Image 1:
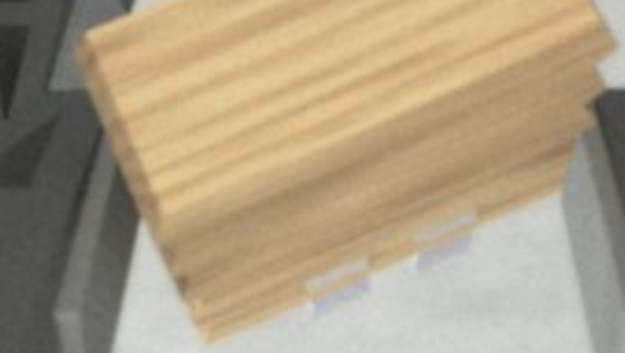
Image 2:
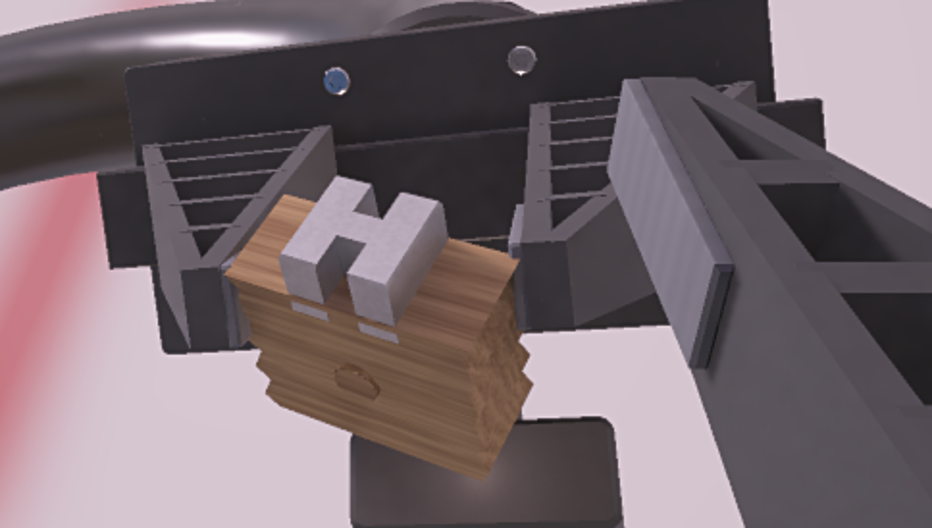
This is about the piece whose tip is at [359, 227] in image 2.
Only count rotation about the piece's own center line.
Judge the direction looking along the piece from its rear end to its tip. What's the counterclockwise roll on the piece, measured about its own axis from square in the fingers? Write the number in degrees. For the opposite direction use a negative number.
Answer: +24
